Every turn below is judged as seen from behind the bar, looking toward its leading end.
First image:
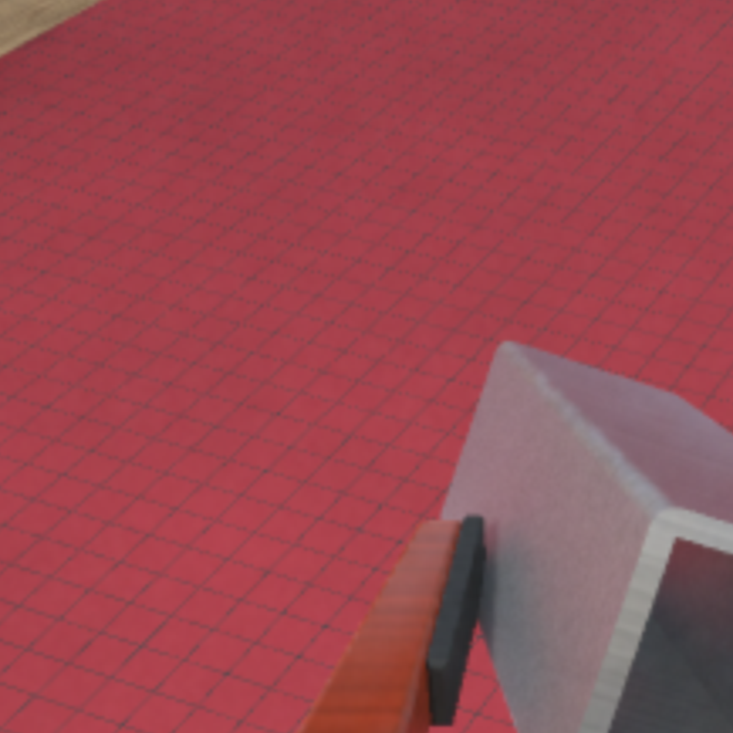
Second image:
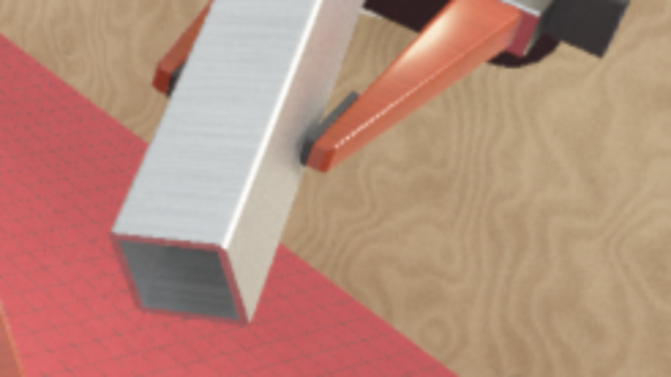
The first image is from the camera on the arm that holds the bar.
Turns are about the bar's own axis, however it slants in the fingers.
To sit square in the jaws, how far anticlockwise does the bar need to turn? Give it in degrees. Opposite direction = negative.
20
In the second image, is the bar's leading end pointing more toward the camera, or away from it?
toward
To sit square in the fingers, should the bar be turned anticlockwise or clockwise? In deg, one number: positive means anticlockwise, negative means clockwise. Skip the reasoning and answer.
20
